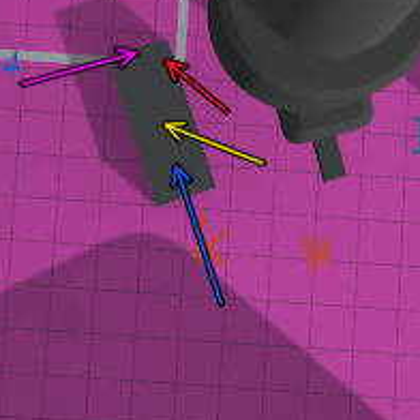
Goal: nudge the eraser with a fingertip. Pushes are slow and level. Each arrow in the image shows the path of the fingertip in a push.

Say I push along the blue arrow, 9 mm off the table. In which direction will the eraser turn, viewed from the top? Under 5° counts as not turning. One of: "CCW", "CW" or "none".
none
